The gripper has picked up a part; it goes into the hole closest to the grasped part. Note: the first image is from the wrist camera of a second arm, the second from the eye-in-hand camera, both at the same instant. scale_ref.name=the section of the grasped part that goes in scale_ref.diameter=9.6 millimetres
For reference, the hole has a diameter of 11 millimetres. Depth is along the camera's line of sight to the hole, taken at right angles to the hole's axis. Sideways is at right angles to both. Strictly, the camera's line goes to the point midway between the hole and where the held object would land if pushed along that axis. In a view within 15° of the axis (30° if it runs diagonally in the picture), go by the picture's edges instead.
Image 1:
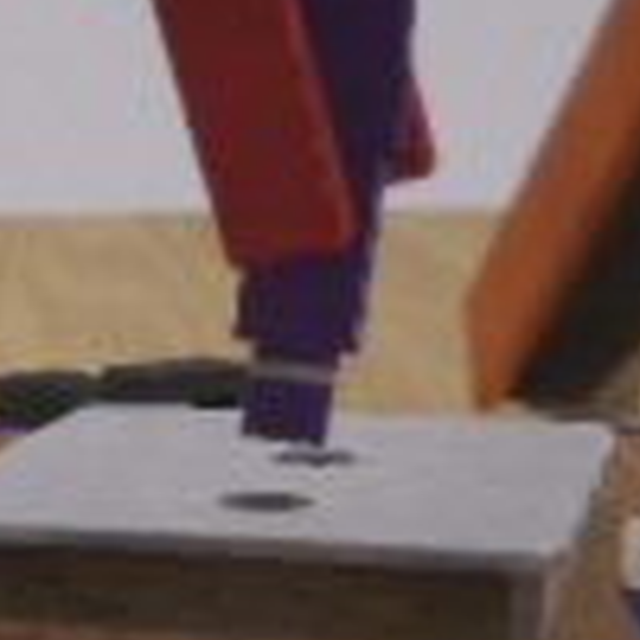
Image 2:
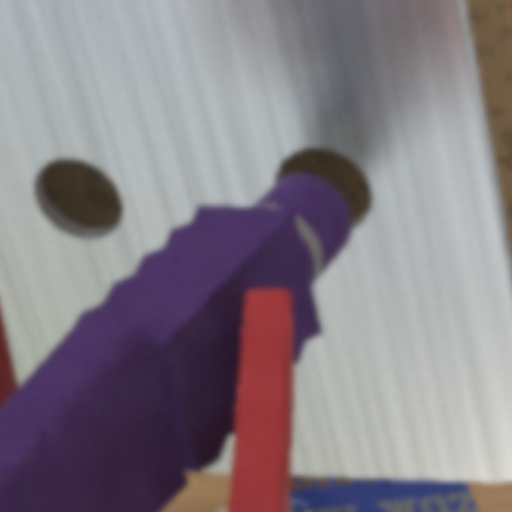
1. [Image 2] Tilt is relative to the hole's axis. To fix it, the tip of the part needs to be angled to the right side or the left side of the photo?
It needs to be angled to the left side.

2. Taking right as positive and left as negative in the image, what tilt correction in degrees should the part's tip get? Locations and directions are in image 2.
-11.7°

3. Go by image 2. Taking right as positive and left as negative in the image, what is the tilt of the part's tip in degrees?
11.7°

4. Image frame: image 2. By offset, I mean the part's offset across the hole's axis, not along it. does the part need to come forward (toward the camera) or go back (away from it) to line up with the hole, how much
back, 2.2 mm
